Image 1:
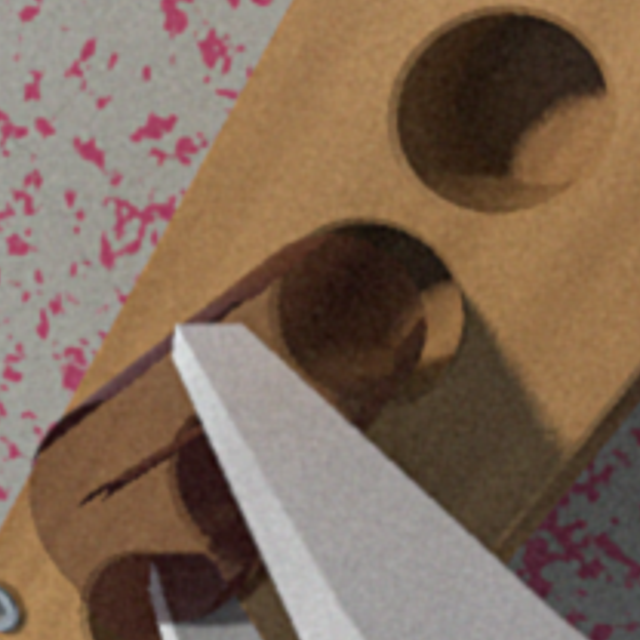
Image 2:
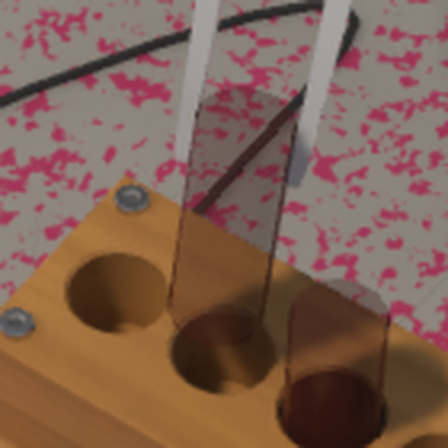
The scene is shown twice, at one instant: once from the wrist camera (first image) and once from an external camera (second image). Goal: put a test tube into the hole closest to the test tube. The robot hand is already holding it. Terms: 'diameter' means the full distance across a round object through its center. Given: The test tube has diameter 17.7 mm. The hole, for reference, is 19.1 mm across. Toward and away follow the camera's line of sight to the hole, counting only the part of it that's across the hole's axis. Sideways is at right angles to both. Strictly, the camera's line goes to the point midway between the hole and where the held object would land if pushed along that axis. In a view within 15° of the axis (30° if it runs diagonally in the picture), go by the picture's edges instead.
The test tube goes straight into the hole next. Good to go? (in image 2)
Not yet. Tilt the test tube's rear end 5° to the left and 3° toward the viewer, pivoting on its leading end. Move the test tube 1.8 mm to the right and 0.6 mm toward the viewer. Then guide it straight in.
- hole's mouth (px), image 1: [364, 315]
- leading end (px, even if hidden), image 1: [335, 319]
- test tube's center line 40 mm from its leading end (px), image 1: [186, 466]
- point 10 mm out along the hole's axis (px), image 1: [331, 335]
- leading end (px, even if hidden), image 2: [215, 311]
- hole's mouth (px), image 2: [223, 349]
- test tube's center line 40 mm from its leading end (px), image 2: [239, 161]
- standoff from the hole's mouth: 10.5 mm
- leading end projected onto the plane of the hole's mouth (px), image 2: [214, 347]
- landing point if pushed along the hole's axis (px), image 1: [369, 298]

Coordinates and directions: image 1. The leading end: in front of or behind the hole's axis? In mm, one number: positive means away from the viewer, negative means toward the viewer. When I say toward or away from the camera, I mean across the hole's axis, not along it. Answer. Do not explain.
-1.4

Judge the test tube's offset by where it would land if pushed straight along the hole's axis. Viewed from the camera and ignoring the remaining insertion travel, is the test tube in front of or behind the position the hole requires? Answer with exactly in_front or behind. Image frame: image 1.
in_front
